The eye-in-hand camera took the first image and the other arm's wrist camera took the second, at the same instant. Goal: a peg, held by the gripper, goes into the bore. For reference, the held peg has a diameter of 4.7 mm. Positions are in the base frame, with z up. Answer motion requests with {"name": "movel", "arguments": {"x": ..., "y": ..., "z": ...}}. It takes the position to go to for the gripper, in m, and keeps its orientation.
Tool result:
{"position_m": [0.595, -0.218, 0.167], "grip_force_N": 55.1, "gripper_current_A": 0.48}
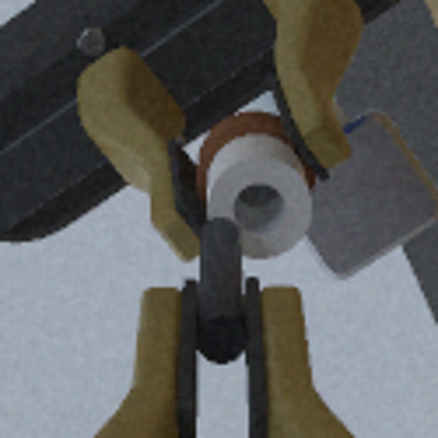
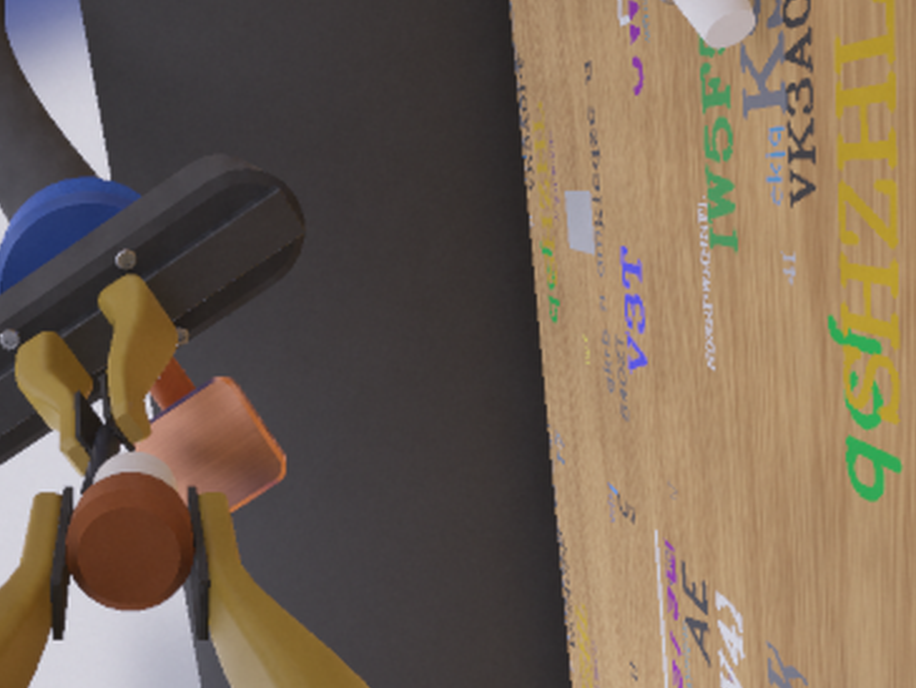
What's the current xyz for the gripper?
[0.595, -0.218, 0.167]
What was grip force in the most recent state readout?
55.1 N
